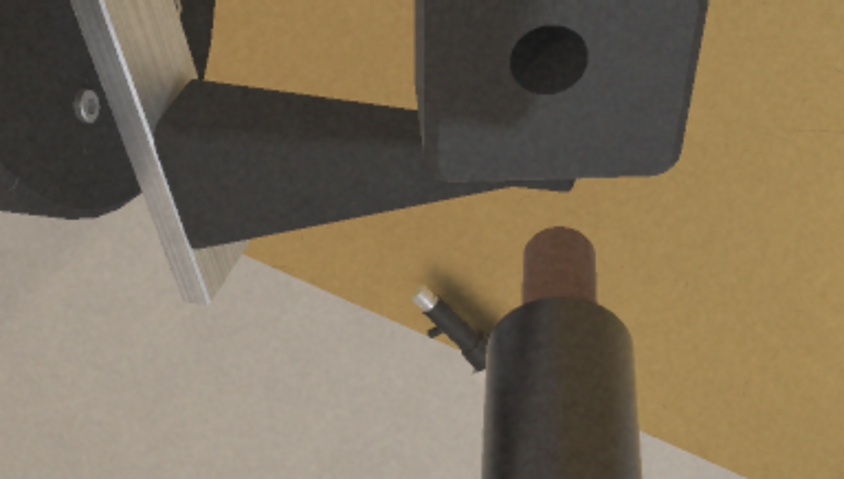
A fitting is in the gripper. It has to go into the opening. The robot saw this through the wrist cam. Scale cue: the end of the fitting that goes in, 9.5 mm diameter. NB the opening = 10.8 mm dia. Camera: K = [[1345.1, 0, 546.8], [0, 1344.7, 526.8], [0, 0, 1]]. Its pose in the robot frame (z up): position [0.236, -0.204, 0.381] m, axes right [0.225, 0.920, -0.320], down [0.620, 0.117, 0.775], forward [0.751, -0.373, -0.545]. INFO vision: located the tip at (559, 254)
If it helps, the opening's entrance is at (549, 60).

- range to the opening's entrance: 19.3 cm
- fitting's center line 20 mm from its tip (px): (560, 357)
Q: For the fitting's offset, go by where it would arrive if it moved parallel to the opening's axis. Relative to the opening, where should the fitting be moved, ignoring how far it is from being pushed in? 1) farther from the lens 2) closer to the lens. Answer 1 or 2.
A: 2
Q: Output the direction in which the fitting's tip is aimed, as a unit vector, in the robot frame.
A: [0.03, -0.33, -0.94]
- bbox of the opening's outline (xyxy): [509, 25, 588, 94]
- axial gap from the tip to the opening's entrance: 25.9 mm
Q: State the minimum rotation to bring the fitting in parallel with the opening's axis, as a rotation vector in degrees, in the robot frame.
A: [-7, 6, -2]
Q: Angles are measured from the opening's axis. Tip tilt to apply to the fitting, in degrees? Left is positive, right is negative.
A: +7°
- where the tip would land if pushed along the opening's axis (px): (533, 131)
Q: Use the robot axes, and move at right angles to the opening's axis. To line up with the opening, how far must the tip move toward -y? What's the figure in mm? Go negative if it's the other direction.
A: -4.5
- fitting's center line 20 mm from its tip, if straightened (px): (582, 365)
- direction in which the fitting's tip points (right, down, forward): [0.00, -0.75, 0.66]
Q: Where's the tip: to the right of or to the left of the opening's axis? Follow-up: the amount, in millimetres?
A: 4.2 mm left
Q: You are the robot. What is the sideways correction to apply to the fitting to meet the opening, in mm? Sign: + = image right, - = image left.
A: +4.2 mm
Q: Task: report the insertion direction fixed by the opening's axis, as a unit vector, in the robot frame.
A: [-0.08, -0.44, -0.89]
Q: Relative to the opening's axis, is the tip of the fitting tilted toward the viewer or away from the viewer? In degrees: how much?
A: 6° away
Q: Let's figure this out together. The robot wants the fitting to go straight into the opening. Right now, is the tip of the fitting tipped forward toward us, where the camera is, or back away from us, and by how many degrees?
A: Back away from us, 6 degrees.
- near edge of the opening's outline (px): (541, 26)
